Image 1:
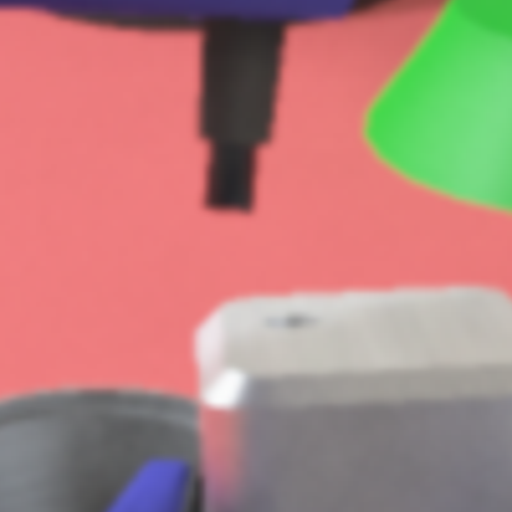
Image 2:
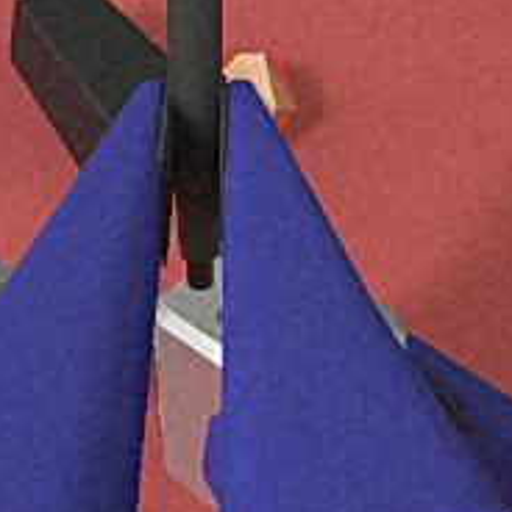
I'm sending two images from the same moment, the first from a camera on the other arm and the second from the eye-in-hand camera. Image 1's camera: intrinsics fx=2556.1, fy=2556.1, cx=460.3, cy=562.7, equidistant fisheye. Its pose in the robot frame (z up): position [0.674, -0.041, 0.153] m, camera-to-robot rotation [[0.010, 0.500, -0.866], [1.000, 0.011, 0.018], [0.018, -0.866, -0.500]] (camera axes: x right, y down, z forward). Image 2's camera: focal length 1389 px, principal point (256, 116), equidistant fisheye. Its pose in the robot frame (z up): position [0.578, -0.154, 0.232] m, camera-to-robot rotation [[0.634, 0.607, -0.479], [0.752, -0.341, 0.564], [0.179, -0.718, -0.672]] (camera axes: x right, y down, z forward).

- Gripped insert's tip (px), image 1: (228, 212)
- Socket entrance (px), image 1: (292, 321)
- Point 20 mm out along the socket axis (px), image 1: (280, 61)
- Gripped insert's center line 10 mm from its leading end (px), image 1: (239, 81)
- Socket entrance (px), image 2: (230, 316)
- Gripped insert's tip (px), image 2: (200, 284)
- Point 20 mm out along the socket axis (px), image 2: (228, 212)
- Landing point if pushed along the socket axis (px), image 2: (202, 326)
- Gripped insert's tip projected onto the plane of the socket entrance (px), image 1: (233, 320)
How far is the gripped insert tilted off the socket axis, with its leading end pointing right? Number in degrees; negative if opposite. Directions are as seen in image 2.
-1
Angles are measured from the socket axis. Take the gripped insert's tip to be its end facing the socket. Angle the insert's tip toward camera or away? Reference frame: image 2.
away
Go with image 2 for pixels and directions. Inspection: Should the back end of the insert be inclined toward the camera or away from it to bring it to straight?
The back end should be inclined 10° toward the camera.
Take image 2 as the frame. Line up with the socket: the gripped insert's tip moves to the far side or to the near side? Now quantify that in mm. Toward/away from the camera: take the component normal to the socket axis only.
2.0 mm to the far side
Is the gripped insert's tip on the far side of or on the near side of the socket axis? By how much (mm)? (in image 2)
2.0 mm to the near side
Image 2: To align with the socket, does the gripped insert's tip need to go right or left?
Right
